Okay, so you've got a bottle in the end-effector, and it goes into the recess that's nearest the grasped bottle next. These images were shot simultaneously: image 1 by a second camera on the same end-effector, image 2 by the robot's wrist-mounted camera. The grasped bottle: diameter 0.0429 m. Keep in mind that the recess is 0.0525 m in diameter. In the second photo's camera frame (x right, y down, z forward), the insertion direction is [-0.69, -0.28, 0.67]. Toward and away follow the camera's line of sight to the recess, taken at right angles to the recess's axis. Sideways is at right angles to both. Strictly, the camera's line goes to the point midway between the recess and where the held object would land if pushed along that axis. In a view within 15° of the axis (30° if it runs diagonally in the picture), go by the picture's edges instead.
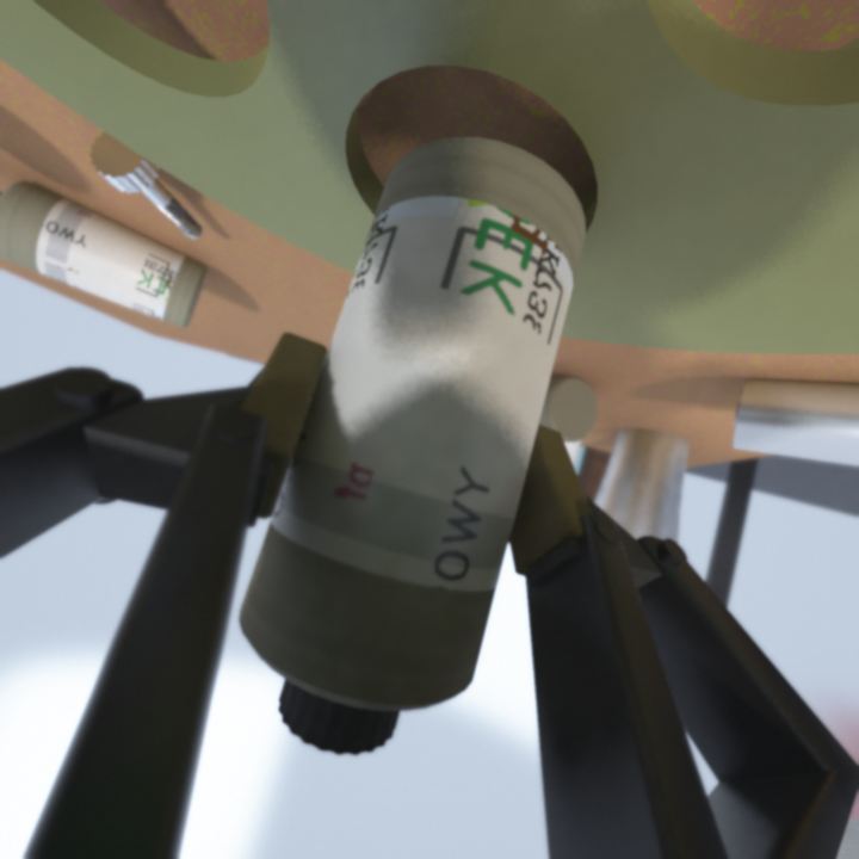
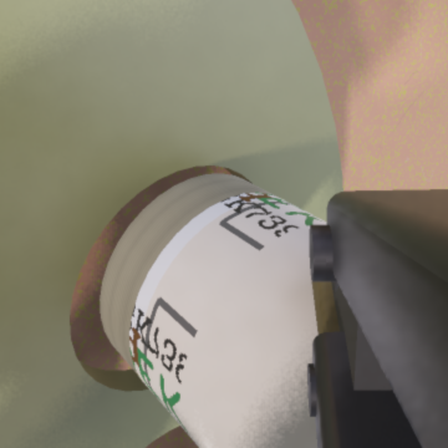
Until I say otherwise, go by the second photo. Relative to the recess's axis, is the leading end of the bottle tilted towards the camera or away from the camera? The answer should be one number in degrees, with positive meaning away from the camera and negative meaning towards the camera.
1

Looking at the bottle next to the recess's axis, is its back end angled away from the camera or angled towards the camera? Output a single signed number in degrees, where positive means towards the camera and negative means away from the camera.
1

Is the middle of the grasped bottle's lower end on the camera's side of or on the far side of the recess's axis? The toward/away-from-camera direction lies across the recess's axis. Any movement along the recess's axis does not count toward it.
camera's side

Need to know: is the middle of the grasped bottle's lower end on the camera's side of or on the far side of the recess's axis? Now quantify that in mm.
4 mm to the camera's side

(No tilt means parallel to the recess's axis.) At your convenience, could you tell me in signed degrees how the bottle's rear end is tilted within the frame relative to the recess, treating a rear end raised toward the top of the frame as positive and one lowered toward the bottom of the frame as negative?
-2°

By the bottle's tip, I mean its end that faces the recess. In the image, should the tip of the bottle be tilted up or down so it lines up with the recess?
down
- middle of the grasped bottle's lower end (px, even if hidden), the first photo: (482, 223)
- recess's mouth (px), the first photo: (465, 201)
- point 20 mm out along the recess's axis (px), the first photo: (439, 287)
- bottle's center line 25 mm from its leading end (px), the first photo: (451, 329)
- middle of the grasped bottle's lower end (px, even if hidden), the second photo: (190, 265)
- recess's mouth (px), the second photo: (184, 279)
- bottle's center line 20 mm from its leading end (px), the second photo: (252, 314)
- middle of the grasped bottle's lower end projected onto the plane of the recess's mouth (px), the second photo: (183, 260)
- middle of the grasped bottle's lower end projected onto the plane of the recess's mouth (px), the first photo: (485, 212)

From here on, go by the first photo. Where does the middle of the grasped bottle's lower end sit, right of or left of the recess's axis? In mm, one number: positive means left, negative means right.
-5
